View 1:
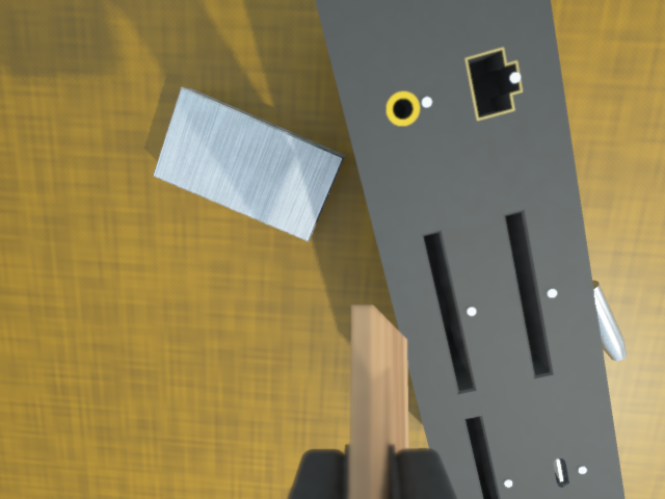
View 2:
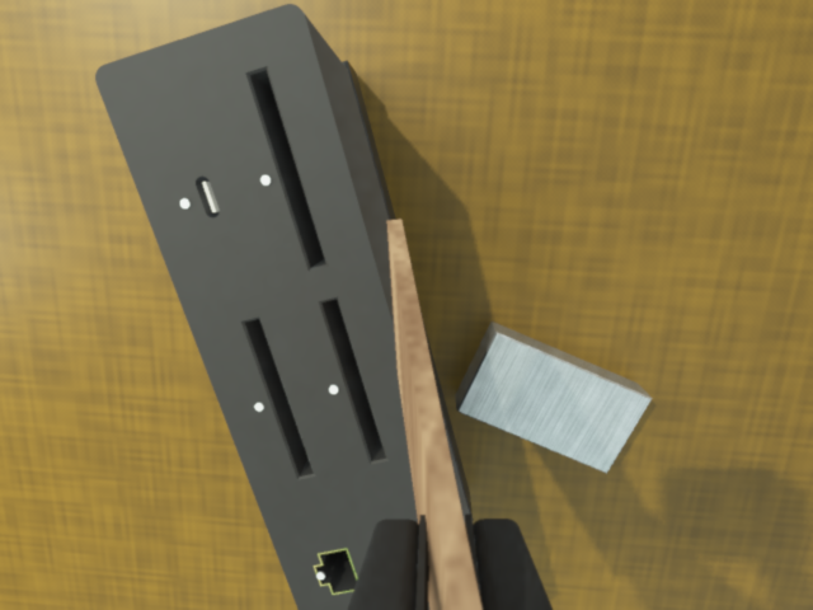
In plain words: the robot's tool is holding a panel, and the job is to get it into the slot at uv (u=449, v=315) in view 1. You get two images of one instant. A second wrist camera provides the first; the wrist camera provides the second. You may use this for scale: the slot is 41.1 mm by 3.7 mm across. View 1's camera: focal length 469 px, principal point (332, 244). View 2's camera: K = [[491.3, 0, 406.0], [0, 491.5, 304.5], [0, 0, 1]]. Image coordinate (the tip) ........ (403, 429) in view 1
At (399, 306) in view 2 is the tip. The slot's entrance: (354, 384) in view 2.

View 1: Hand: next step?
Swing the panel's rear end 30.2 deg away from the camera, pivoting on its tip. Twist it 12.3 deg counterclockwise, as seen from its rear end. Move the panel 17 mm right and 18 mm toward the camera. Then slide it straight in.
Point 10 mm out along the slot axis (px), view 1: (458, 333)
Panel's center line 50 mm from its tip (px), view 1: (374, 477)
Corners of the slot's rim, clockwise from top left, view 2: (321, 303), (336, 299), (386, 459), (371, 462)
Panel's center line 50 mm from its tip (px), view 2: (444, 584)
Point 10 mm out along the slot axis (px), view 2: (347, 402)
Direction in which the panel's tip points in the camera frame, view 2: [-0.12, -0.67, 0.73]
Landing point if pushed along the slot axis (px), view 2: (403, 291)
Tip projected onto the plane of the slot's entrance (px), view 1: (398, 397)
